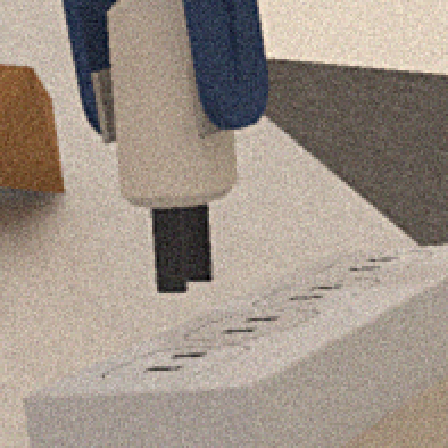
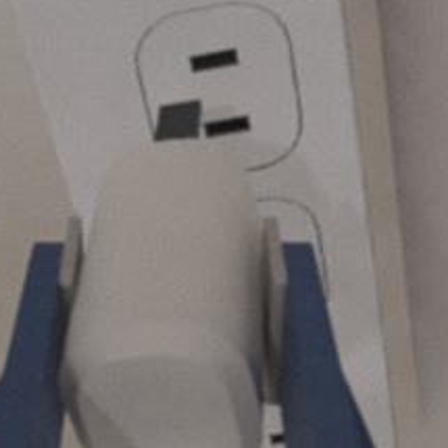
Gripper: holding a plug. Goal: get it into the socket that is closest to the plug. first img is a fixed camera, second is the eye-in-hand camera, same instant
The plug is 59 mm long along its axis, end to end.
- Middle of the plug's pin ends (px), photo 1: (185, 287)
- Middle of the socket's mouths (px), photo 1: (176, 362)
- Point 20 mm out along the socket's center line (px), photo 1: (162, 268)
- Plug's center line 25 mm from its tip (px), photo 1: (177, 166)
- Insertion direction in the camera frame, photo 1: [0.14, 0.97, 0.18]
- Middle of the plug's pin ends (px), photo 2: (189, 140)
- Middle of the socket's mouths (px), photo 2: (220, 94)
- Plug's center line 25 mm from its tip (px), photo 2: (179, 237)
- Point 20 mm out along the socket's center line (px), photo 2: (227, 156)
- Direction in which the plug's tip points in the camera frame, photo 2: [0.07, -0.56, 0.83]
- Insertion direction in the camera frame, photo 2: [-0.01, -0.54, 0.84]
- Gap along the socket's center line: 15.9 mm
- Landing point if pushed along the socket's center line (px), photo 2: (187, 92)
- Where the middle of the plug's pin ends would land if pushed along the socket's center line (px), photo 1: (196, 362)
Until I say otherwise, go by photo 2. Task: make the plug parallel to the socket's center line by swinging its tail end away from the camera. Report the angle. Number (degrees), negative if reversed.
-1
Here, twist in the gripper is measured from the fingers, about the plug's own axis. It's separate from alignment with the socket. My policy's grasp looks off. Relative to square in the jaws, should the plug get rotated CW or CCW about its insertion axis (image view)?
CW
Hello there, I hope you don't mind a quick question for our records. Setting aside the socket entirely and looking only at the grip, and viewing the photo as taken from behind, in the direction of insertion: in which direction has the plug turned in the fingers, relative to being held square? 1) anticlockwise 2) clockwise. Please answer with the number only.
1
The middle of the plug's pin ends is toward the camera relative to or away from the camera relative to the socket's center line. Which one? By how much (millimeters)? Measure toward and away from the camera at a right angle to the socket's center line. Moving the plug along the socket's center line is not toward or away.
0.9 mm toward
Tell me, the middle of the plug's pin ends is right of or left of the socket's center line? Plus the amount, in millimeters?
5.5 mm left
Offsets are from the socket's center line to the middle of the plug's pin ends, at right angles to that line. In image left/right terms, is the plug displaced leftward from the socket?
Yes
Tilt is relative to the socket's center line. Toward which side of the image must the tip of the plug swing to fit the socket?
Left
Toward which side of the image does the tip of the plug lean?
Right
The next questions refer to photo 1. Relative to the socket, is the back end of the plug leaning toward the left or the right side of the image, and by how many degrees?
Toward the right side, 4 degrees
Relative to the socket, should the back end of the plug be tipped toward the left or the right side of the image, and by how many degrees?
Toward the left side, 4 degrees
